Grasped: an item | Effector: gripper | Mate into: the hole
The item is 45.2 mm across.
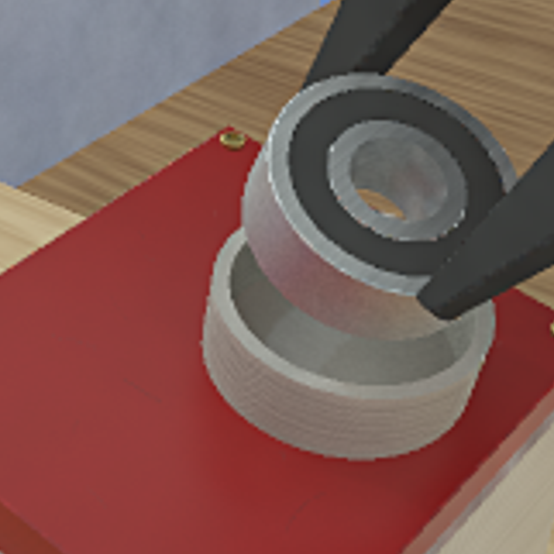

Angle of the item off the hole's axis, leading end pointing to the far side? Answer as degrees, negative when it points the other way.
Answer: 12.4
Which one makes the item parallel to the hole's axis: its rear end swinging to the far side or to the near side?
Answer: far side
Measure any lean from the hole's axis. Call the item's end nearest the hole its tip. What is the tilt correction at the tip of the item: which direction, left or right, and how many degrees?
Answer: Right, 11.5°
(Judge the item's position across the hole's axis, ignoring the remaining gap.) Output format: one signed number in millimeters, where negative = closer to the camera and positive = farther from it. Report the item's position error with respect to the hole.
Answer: 2.2
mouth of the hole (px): (353, 293)
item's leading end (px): (365, 228)
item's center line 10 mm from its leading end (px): (386, 195)
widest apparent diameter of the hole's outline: 253 px
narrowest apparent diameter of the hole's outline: 165 px
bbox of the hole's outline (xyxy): [229, 213, 477, 385]
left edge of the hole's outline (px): (233, 261)
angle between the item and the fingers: 45.5°
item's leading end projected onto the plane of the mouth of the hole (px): (349, 284)
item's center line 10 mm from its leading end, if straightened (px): (378, 183)
